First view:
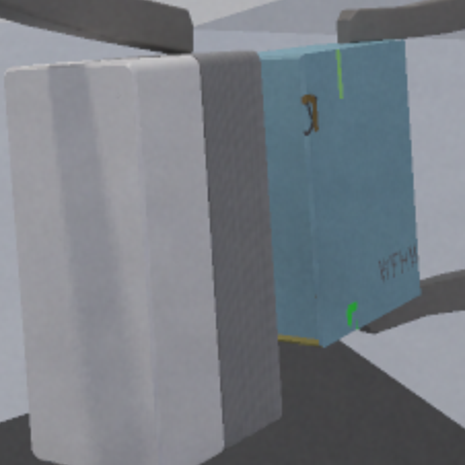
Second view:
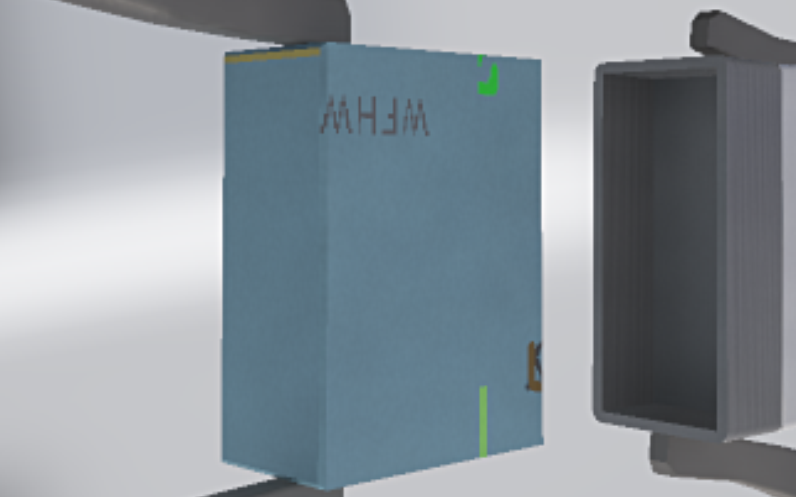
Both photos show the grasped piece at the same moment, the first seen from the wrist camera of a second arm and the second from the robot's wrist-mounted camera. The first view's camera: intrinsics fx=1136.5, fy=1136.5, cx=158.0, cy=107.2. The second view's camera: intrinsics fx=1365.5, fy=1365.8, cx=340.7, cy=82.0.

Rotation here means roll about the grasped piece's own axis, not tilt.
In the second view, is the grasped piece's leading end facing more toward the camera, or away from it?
away
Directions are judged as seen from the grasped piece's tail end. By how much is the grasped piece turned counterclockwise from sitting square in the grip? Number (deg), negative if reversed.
0
